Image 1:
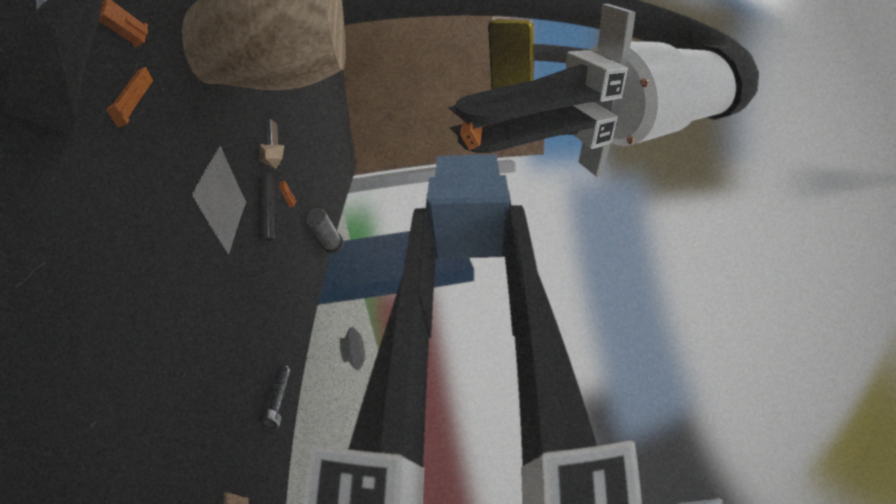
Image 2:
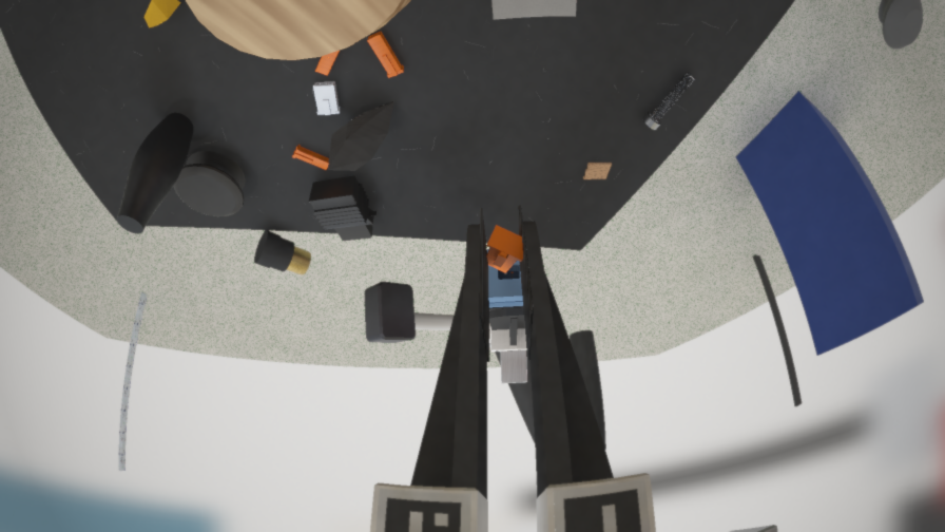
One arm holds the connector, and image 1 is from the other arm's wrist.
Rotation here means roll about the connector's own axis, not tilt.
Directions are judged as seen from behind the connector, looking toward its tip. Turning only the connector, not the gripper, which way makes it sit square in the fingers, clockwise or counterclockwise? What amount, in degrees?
27.3° counterclockwise
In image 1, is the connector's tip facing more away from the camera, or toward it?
toward
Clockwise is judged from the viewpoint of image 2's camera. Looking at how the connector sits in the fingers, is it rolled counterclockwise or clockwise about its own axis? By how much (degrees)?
27.3° clockwise
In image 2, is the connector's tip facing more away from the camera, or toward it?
away
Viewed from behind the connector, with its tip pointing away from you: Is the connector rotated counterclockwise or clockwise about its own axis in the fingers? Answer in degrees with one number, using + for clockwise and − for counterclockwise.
27.3
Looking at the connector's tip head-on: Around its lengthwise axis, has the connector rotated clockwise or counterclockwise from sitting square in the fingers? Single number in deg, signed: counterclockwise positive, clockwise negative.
27.3
